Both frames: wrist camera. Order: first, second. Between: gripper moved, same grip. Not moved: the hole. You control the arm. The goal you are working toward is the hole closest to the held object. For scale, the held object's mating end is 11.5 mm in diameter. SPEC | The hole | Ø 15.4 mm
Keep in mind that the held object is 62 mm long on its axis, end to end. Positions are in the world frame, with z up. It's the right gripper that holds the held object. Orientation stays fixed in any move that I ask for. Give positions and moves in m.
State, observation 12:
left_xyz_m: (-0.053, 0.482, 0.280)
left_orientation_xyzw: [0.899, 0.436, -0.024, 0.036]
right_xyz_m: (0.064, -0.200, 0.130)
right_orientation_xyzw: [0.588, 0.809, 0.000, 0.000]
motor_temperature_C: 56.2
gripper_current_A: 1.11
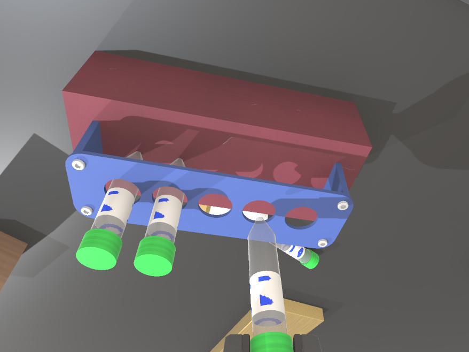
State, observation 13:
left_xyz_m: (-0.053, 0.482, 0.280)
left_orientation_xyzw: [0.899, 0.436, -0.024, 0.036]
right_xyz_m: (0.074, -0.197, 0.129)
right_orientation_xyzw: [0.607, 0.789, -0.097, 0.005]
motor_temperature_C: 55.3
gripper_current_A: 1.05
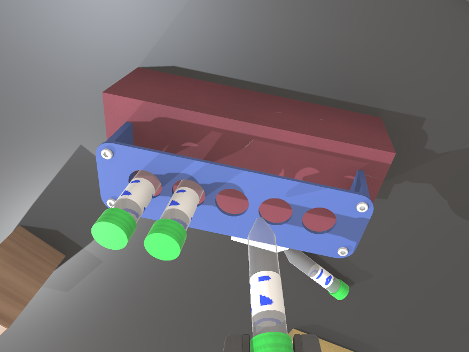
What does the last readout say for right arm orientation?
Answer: [0.607, 0.789, -0.097, 0.005]
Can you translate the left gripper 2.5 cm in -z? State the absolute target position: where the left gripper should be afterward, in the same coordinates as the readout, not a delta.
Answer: (-0.053, 0.482, 0.255)
